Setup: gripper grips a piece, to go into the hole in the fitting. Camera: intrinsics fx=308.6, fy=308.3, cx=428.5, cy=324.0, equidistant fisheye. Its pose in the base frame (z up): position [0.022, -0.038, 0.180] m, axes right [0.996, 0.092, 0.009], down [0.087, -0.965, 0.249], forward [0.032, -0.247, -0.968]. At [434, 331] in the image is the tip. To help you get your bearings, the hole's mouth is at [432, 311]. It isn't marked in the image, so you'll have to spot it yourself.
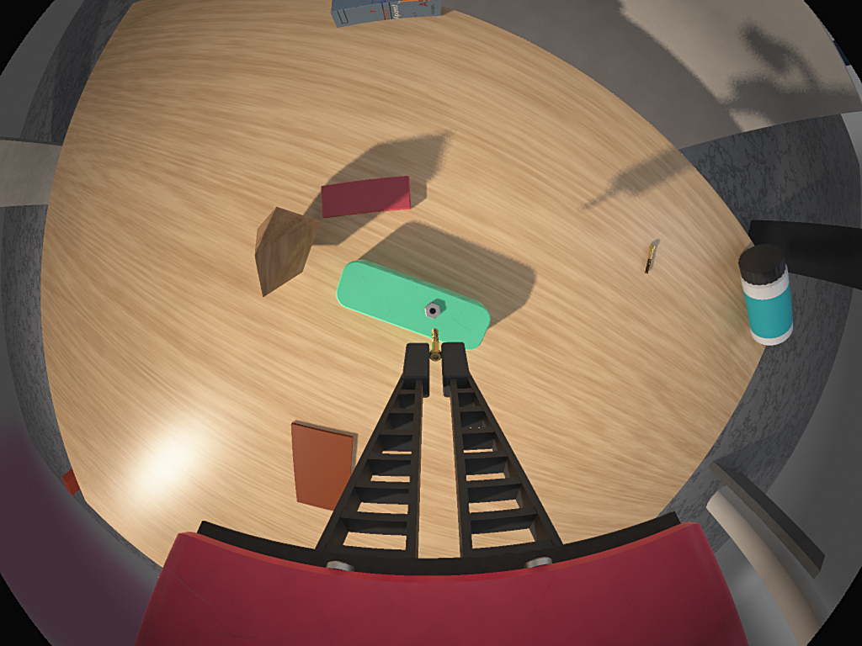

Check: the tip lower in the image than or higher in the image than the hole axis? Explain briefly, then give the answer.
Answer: Tip at [434, 331], hole at [432, 311]
Gap along the axis ≈ 30.0 mm
Pushed straight in, it lands at [433, 315]
Its miss has a component of 4.9 px down in the image
Scale that way ≈ 1.83 px/mm
Offset = 4.9 / 1.83 = 2.7 mm
Answer: Lower

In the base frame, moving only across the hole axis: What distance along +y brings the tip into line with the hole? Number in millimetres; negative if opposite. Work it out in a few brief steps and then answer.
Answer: Move right ≈ -0.4 mm, along [1.00, 0.09, 0.00]
Move down in the image ≈ -2.7 mm, along [0.09, -1.00, 0.00]
y: -0.4 × 0.09 + -2.7 × -1.0 = 2.7 mm
Answer: 2.7

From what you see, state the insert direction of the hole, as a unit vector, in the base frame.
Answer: [0.00, 0.00, -1.00]

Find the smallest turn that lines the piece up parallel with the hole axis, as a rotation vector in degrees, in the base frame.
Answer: [-13, 0, 0]

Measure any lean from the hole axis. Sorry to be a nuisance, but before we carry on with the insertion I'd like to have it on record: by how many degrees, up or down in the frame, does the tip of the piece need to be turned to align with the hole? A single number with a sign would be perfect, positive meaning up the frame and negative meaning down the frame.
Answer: -13°

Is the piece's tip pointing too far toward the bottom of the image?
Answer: No
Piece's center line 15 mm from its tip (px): [435, 349]
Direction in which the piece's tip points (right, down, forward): [0.01, -0.46, 0.89]
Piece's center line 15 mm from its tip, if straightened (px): [436, 341]
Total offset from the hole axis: 2.7 mm
